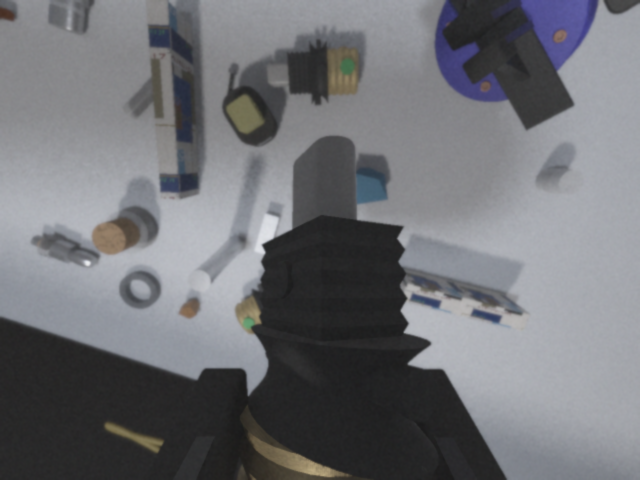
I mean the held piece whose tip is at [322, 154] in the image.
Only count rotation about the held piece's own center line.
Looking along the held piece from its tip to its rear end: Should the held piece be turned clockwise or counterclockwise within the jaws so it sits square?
Clockwise
